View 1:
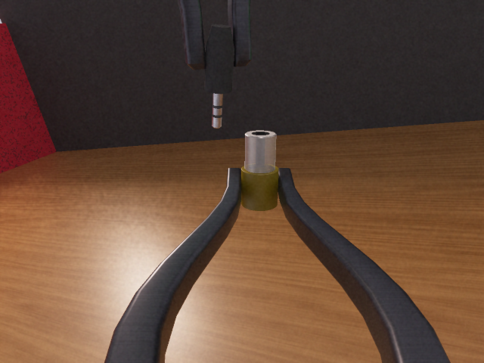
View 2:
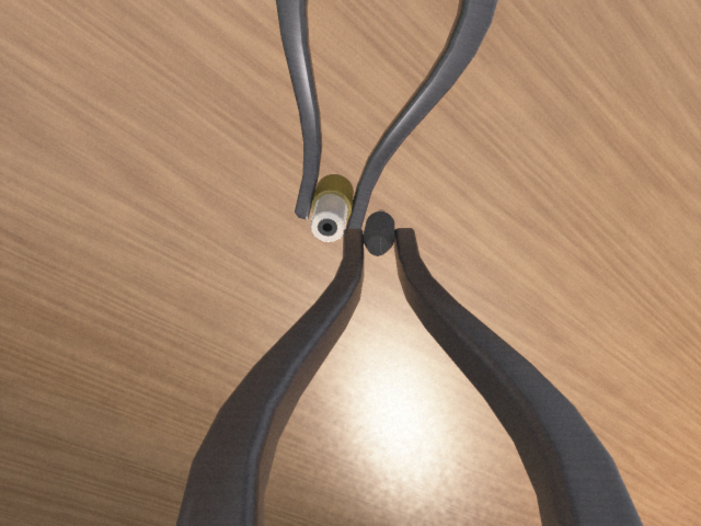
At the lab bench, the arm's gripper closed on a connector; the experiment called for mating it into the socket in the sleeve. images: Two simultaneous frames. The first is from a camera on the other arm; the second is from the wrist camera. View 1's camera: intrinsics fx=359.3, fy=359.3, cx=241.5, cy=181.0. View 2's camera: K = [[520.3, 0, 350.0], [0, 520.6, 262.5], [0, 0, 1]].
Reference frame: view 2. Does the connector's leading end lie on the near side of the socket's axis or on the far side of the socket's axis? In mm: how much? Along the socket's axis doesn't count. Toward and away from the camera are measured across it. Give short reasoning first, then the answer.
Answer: View 2: leading end at (381, 213), socket at (327, 227)
View 1: leading end at (216, 127), socket at (260, 133)
Let g be the gap along the axis, d the offset away from view 2's camera, and s the offset to the right in view 2
s ≈ 18.7 mm
In view 2 it looks -8.5 mm out along the axis: 0.49 g + 0.87 d - 0.09 s = -8.5
In view 1 it looks 2.2 mm out along the axis: 0.98 g + 0.21 d - 0.04 s = 2.2
Solving: g = 5.3 mm, d = -10.8 mm
Final answer: near side, 10.8 mm
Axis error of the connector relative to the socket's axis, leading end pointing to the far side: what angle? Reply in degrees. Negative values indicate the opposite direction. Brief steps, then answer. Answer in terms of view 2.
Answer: Leading end at (381, 213)
30 mm back along its center line: (378, 241)
If it were straight, that would be at (380, 259)
The difference has a component of 17.4 px to the near side
At about 2.87 px/mm, that's 17.4 / 2.87 = 6.1 mm
Its back end leans asin(6.1 / 30) = 12° that way, so its leading end points to the far side
Final answer: 12
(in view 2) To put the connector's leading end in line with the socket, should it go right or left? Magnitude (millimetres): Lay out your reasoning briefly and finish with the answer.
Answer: Leading end at (381, 213), socket at (327, 227)
Gap along the axis ≈ 5.3 mm
Pushed straight in, it lands at (381, 207)
Its miss has a component of 51.5 px right
Scale that way ≈ 2.75 px/mm
Offset = 51.5 / 2.75 = 18.7 mm
Final answer: left, 18.7 mm
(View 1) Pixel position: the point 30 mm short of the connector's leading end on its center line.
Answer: (220, 41)
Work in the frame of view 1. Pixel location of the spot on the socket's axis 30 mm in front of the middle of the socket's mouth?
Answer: (262, 55)
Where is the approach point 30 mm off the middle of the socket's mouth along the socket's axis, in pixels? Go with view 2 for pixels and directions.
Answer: (318, 272)
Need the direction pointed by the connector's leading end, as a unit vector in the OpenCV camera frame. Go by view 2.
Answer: [0.09, -0.35, 0.93]
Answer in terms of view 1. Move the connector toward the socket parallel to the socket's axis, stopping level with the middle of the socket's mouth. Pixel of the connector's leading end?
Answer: (216, 141)
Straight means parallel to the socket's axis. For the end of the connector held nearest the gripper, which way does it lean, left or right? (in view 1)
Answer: right
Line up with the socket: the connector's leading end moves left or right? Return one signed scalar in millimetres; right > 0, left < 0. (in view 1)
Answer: 17.1
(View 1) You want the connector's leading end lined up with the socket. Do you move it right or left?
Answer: right
